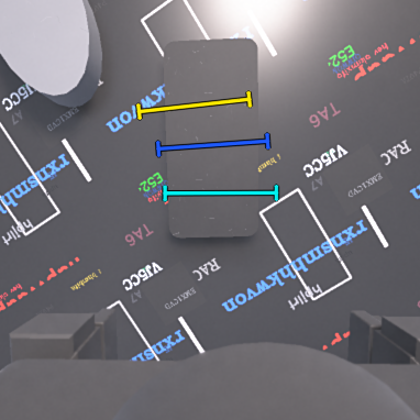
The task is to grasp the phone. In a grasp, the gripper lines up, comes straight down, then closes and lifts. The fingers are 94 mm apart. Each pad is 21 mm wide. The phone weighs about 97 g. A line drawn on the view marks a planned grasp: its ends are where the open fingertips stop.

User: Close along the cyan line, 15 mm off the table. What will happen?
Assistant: The fingers miss it, and close on air.
